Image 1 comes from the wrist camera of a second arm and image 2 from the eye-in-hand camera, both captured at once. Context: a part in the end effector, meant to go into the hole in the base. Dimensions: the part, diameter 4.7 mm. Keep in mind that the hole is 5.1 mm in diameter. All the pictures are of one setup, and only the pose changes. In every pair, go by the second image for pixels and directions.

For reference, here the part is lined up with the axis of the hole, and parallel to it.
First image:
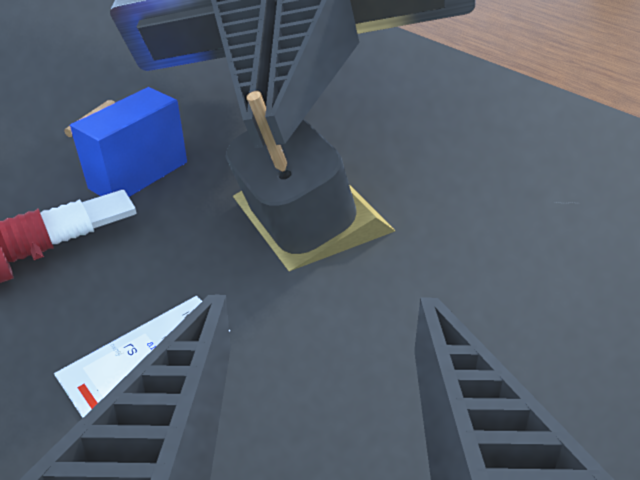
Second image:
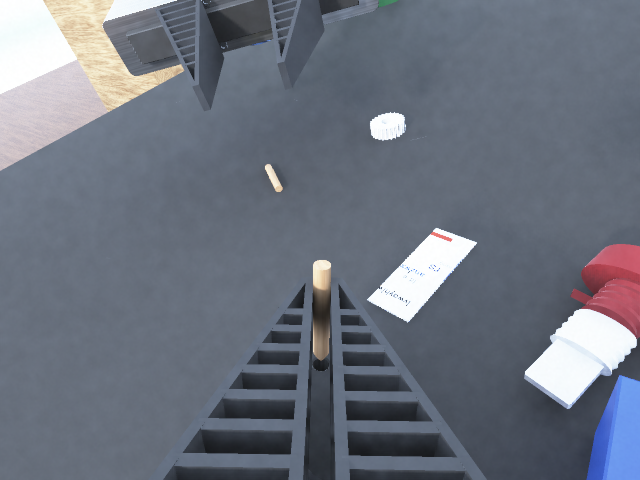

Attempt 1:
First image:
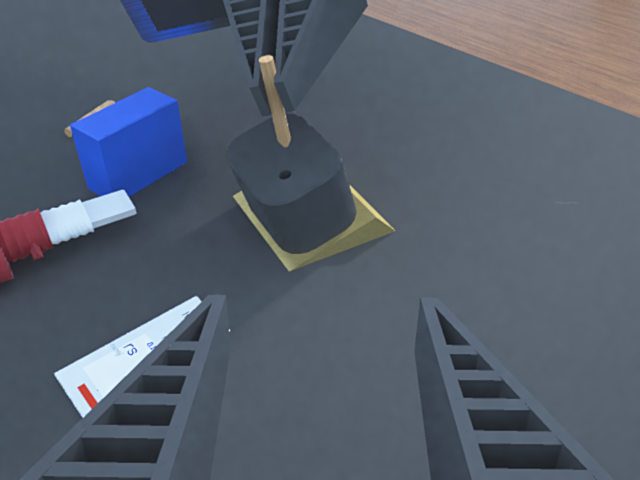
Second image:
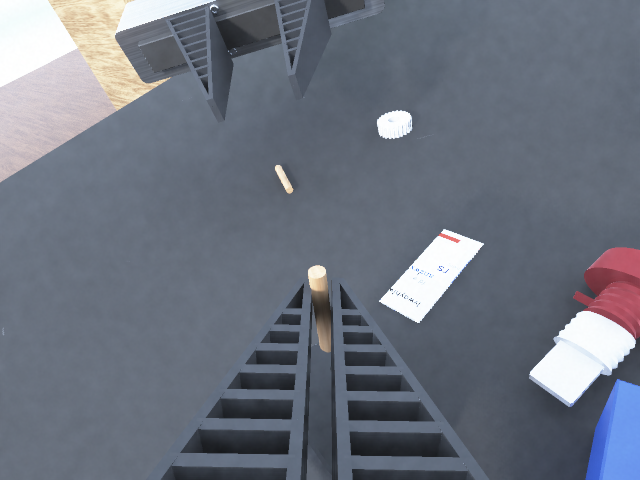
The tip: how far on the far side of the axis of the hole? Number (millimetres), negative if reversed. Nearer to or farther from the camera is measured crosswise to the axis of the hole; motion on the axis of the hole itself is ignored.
-2.4

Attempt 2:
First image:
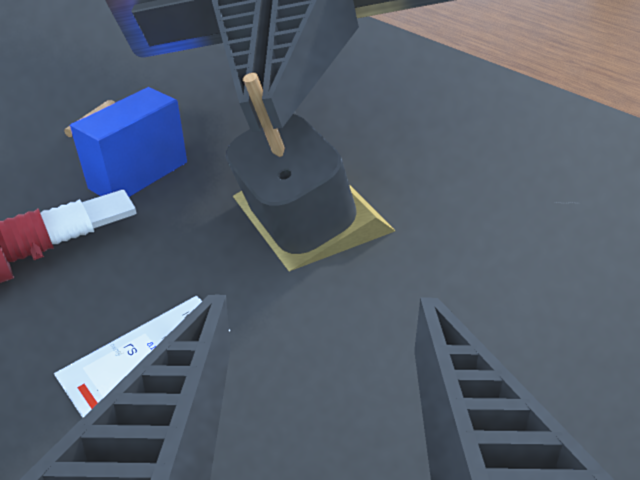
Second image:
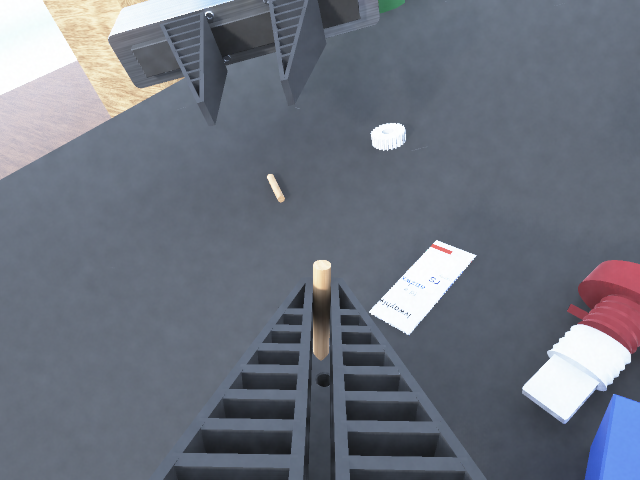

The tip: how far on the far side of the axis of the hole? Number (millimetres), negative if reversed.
-0.1
